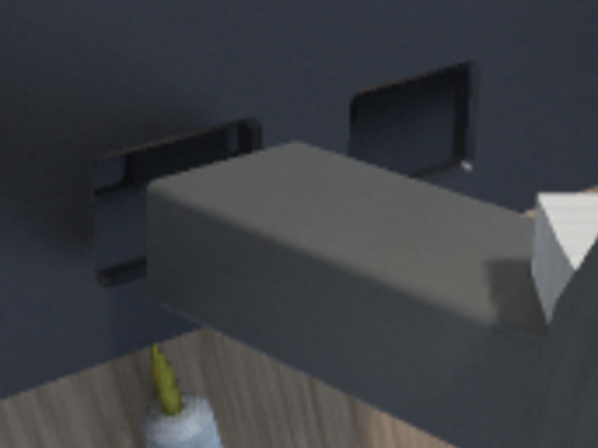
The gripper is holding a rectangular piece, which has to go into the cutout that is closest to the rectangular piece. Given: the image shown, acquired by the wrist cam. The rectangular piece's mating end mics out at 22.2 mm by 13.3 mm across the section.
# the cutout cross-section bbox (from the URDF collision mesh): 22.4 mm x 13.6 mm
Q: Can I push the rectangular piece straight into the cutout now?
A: Yes. It's lined up and straight, so slide it straight in.
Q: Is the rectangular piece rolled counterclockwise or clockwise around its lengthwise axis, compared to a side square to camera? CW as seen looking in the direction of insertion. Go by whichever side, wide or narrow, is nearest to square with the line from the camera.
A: Counterclockwise
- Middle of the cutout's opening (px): (181, 200)
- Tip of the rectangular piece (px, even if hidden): (223, 217)
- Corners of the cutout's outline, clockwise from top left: (99, 163), (256, 122), (255, 234), (102, 283)
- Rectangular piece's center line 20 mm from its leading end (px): (359, 271)
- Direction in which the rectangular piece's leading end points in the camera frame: [-0.64, -0.25, 0.73]
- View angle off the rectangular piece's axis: 45 degrees
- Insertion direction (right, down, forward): [-0.64, -0.25, 0.73]
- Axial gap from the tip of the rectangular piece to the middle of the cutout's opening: 7.0 mm
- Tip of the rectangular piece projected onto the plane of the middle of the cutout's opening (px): (181, 200)
